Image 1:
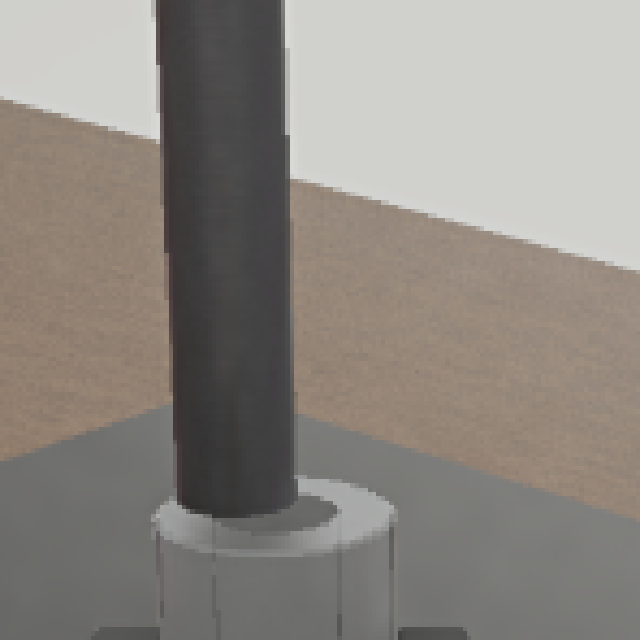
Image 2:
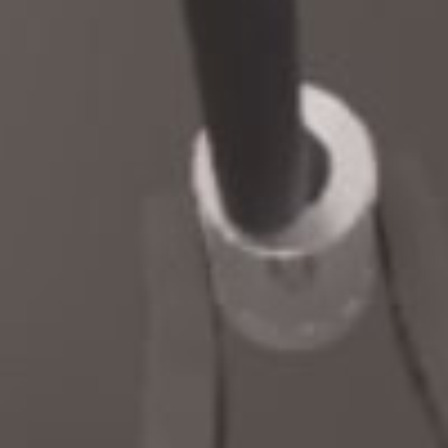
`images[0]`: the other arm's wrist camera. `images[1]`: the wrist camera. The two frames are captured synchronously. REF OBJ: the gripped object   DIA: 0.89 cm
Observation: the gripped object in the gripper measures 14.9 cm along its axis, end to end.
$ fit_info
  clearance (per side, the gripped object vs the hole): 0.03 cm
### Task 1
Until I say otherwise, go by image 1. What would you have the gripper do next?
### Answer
Shift the gripped object 3 mm to the right and 3 mm further from the camera. Then guide it straight in.
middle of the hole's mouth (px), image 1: [274, 512]
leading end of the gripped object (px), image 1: [237, 498]
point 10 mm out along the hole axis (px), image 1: [271, 382]
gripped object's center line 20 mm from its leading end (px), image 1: [227, 226]
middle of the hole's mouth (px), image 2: [284, 167]
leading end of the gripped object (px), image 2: [262, 192]
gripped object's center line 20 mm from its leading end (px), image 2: [255, 129]
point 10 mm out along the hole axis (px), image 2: [281, 136]
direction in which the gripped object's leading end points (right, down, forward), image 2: [-0.11, 0.31, 0.94]
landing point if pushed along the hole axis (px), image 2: [263, 198]
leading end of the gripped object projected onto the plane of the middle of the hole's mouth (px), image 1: [238, 524]
